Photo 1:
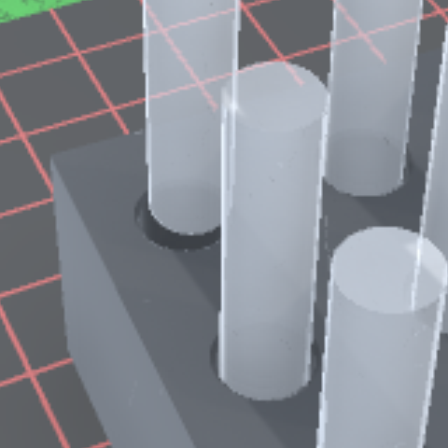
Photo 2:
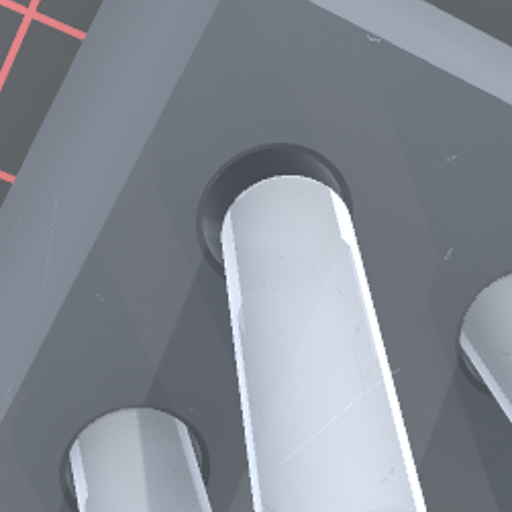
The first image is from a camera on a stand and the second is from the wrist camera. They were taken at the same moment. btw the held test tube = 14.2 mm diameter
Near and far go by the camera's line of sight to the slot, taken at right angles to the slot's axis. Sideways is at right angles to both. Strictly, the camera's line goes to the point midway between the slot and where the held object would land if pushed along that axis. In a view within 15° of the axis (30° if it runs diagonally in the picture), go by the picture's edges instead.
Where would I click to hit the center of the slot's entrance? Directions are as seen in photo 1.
(185, 213)

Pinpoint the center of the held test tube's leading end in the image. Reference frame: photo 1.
(190, 204)

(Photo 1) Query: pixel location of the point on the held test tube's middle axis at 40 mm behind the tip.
(191, 44)

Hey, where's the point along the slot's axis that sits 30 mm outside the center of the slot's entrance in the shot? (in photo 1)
(183, 80)

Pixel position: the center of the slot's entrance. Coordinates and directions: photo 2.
(275, 219)

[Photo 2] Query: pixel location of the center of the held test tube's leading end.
(286, 231)

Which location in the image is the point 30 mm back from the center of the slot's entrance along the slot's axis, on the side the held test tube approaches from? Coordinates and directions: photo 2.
(332, 333)

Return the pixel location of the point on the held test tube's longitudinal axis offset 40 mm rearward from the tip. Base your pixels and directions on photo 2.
(324, 434)

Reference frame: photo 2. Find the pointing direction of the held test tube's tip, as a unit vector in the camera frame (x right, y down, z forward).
[-0.09, -0.54, 0.84]

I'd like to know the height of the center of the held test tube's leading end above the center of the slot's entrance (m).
0.0021 m

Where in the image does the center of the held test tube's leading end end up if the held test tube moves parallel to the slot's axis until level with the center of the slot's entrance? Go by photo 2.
(282, 224)

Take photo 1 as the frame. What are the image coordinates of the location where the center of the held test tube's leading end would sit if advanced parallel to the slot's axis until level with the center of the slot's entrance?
(190, 212)

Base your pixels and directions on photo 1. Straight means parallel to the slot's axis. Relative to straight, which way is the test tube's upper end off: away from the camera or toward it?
Its upper end is off toward the camera.

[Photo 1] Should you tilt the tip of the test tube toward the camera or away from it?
toward

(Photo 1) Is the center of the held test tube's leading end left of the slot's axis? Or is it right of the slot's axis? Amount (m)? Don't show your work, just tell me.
right, 0.0010 m

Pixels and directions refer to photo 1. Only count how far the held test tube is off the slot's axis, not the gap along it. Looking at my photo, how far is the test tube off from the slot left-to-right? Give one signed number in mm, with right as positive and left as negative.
+1.0 mm

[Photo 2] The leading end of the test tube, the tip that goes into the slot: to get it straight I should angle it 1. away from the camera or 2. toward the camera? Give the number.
1

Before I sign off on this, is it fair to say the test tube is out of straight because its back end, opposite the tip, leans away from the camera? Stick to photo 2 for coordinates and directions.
Yes
